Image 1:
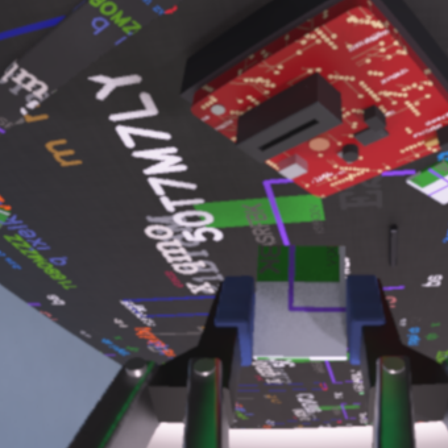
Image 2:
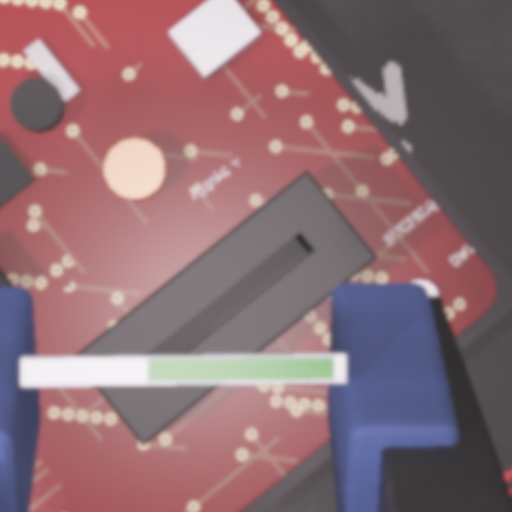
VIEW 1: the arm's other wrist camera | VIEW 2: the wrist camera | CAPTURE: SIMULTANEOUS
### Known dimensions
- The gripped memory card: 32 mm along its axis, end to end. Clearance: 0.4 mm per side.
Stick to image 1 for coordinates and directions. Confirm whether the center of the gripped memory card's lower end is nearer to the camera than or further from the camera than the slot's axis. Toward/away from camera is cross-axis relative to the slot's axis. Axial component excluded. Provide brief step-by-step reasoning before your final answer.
Leading end at [301, 246], slot at [287, 135]
Gap along the axis ≈ 43.9 mm
Pushed straight in, it lands at [301, 124]
Its miss has a component of 10.9 px nearer to the camera
Scale that way ≈ 1.93 px/mm
Offset = 10.9 / 1.93 = 5.6 mm
=> nearer
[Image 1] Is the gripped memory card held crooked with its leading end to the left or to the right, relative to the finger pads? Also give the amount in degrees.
right, 1°
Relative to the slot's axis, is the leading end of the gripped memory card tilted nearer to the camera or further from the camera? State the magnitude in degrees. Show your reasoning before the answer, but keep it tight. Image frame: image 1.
Leading end at [301, 246]
30 mm back along its center line: [299, 351]
If it were straight, that would be at [302, 350]
The difference has a component of 0.6 px further from the camera
At about 1.07 px/mm, that's 0.6 / 1.07 = 0.6 mm
Its rear end leans asin(0.6 / 30) = 1° that way, so its leading end points nearer to the camera
=> nearer, 1°
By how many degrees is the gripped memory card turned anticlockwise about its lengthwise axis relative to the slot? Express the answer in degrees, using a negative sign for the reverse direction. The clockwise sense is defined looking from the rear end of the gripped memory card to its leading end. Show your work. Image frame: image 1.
Across its leading end, its midline runs from [258, 246] to [344, 247]
Matched to the slot, that would run from [269, 257] to [336, 235]
So it's rolled about 38° clockwise
=> -38
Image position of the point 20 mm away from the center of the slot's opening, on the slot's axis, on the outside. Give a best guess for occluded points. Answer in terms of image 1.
[286, 186]
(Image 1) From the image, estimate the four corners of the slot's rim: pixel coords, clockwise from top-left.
[256, 148], [314, 118], [320, 122], [262, 151]
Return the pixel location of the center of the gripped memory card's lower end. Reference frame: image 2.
[180, 365]
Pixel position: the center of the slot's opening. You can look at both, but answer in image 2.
[225, 307]
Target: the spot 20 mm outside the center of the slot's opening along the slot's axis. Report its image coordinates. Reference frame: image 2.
[227, 306]
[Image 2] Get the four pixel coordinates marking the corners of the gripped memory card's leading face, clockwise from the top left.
[49, 355], [310, 352], [311, 375], [49, 379]
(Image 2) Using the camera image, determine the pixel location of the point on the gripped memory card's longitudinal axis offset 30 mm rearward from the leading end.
[184, 369]
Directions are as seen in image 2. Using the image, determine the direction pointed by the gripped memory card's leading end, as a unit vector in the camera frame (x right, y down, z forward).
[-0.05, 0.08, 1.00]
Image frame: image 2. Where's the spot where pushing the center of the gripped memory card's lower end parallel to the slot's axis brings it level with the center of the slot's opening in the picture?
[186, 355]
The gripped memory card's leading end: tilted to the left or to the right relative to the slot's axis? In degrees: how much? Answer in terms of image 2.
left, 1°
